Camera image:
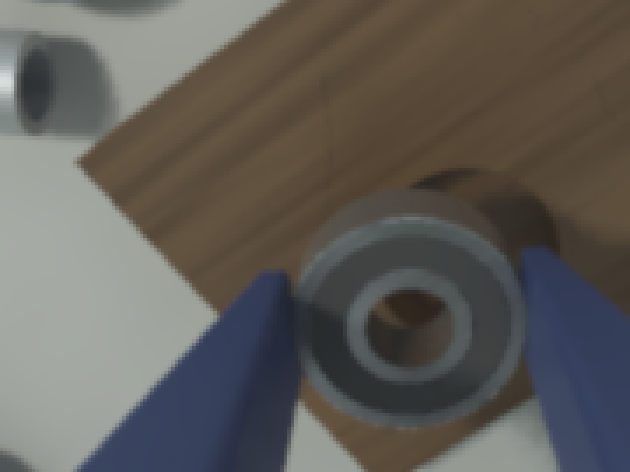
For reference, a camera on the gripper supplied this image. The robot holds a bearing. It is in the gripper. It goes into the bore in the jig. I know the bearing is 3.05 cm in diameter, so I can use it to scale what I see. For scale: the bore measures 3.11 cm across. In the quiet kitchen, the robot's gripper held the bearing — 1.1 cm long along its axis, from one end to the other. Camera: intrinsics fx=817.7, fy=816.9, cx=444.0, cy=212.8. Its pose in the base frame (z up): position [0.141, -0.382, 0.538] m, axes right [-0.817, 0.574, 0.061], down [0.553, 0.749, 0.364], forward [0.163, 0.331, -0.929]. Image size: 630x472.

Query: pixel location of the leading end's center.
(408, 291)
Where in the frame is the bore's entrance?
(465, 258)
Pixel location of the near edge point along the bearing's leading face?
(393, 189)
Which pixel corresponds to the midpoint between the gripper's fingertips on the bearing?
(409, 309)
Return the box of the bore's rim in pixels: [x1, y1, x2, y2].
[370, 168, 559, 341]
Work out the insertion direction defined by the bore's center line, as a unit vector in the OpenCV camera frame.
[-0.06, -0.36, 0.93]
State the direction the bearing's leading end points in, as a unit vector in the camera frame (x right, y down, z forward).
[-0.06, -0.36, 0.93]
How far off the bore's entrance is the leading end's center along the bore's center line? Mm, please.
19.0 mm
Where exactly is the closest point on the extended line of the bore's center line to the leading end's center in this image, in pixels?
(477, 314)
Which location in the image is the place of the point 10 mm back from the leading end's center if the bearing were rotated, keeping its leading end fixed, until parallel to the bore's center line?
(409, 326)
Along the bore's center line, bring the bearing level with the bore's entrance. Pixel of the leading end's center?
(406, 237)
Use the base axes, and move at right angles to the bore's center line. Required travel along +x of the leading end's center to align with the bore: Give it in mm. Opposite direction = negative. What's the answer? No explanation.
-5.7
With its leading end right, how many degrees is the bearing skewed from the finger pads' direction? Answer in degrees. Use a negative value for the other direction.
0.0
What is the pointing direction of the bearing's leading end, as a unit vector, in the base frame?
[0.00, 0.00, -1.00]
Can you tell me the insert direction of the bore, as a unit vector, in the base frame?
[0.00, 0.00, -1.00]
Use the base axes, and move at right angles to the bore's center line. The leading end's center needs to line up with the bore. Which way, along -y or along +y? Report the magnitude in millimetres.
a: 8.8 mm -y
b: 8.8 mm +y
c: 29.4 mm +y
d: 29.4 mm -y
b
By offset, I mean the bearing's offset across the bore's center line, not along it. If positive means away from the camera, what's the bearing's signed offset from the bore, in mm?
-5.0 mm
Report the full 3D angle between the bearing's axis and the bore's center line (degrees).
0.0
